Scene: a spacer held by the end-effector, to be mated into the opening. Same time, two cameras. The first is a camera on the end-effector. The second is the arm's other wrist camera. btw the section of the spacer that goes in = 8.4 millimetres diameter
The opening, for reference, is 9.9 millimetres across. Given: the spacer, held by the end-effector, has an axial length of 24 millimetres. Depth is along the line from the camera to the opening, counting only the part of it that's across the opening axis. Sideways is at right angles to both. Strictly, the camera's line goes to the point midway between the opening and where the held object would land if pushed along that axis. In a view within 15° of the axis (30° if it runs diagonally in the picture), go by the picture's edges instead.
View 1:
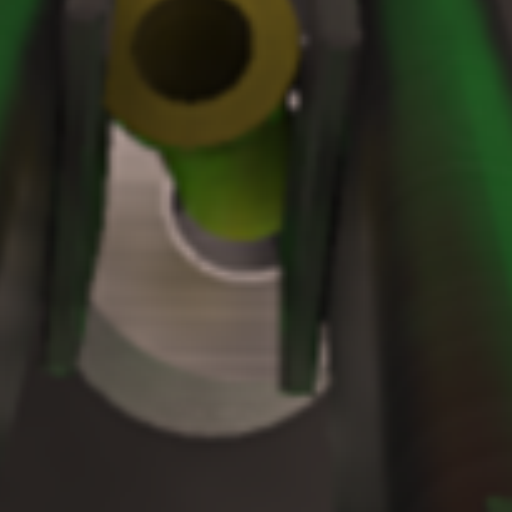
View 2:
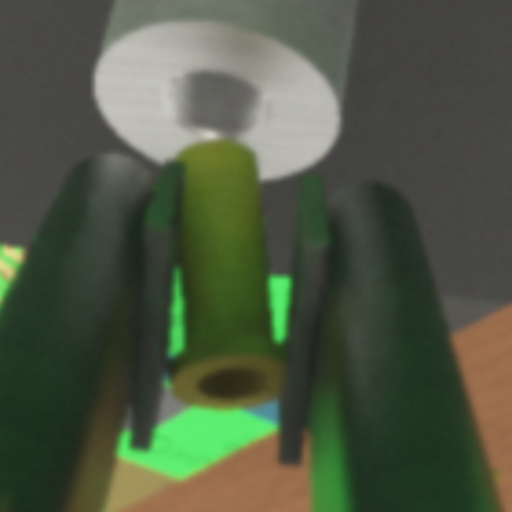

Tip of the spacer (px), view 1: (242, 177)
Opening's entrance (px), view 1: (245, 200)
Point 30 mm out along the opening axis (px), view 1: (314, 53)
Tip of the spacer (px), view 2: (214, 164)
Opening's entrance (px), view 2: (216, 107)
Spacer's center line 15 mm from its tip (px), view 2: (226, 300)
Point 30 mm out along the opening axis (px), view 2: (161, 373)
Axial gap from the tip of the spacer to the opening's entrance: 0.73 cm
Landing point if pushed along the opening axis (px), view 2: (227, 105)
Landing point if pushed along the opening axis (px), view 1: (229, 207)
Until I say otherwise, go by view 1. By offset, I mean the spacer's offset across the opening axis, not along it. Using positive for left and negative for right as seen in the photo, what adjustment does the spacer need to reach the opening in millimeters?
-0.8 mm
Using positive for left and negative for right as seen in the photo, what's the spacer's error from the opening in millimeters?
+0.8 mm
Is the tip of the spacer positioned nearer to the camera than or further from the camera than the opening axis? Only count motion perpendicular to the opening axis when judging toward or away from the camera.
Nearer
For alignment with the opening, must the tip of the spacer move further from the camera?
Yes
